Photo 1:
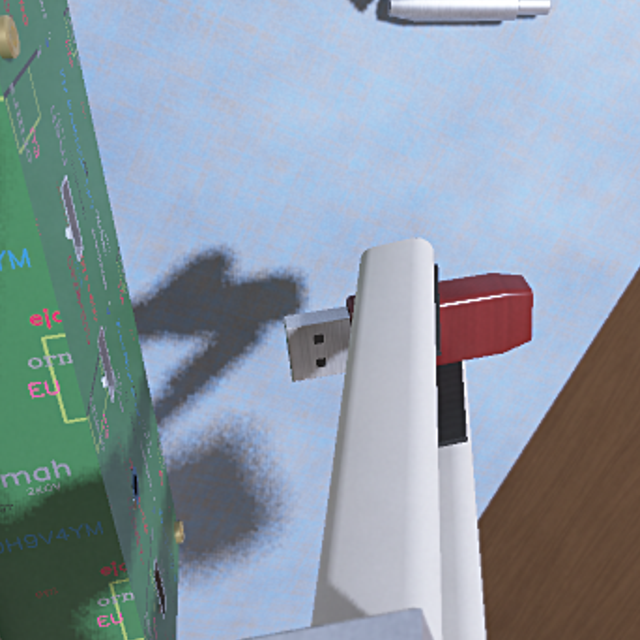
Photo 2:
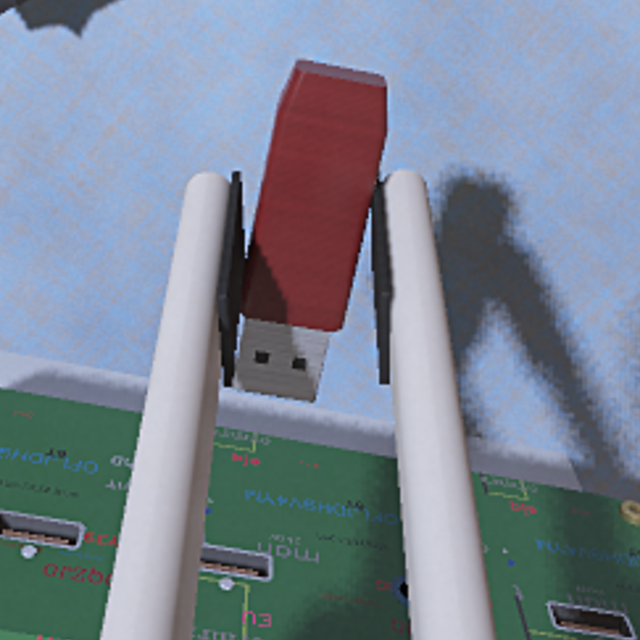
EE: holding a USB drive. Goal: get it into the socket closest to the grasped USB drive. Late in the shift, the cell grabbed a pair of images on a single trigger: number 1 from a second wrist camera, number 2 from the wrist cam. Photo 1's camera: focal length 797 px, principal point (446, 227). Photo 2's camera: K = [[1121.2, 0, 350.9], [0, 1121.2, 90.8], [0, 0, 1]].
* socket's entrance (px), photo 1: (106, 364)
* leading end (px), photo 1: (287, 349)
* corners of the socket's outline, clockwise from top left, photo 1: (101, 327), (114, 383), (112, 400), (98, 343)
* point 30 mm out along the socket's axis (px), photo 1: (275, 338)
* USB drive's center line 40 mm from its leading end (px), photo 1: (492, 313)
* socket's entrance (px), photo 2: (228, 561)
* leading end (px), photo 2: (273, 389)
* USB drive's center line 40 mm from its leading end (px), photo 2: (330, 122)
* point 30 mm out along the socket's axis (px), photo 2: (270, 386)
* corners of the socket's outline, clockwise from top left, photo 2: (189, 544), (269, 557), (268, 578), (186, 565)
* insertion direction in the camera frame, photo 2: [-0.23, 0.95, 0.23]
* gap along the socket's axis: 31.9 mm
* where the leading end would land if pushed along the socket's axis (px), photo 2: (227, 580)
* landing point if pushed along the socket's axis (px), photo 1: (104, 378)
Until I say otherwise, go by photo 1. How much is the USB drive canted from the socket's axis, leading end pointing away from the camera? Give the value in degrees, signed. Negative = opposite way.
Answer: 1
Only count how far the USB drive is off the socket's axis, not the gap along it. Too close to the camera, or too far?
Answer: Too close.
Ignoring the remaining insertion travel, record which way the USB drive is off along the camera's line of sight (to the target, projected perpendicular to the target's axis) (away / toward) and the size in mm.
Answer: Toward, 3.5 mm
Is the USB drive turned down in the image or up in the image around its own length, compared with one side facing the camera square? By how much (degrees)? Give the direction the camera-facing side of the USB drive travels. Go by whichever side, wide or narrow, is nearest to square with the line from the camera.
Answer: down, 35°
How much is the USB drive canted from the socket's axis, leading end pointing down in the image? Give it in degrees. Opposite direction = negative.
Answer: 1
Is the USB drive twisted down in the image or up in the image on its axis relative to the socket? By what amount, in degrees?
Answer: 0°
